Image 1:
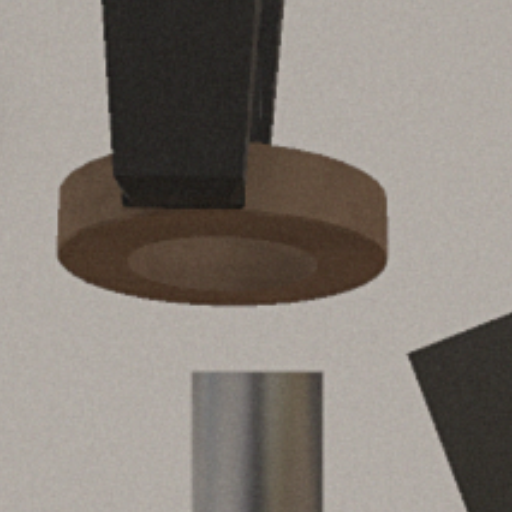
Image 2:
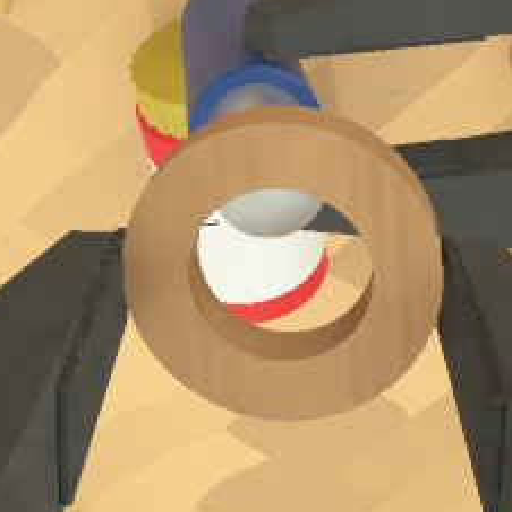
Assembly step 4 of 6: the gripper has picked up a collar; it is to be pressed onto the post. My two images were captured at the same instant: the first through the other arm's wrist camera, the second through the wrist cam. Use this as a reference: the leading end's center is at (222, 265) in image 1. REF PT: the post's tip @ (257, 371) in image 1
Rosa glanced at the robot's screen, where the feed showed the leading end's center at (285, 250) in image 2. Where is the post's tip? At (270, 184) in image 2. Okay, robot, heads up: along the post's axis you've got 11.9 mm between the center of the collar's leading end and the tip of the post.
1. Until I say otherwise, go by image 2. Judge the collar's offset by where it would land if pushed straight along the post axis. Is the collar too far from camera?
Yes

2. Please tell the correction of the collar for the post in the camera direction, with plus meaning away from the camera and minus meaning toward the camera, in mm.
-4.0 mm

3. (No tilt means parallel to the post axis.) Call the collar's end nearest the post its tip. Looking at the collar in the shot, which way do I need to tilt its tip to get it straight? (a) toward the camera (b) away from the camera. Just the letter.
a

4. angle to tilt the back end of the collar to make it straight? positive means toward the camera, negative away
-3.2°

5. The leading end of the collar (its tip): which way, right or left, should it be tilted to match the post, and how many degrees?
Left, 10.8°

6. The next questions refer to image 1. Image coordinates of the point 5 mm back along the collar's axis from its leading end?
(223, 222)

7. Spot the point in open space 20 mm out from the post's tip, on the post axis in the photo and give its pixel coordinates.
(257, 194)

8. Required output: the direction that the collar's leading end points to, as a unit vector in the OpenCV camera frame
[-0.01, 0.98, -0.18]

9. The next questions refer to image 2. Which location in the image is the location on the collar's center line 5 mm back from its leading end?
(281, 268)

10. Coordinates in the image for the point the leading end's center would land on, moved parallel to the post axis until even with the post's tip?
(276, 212)

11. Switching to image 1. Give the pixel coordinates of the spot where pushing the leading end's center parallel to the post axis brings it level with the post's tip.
(222, 371)
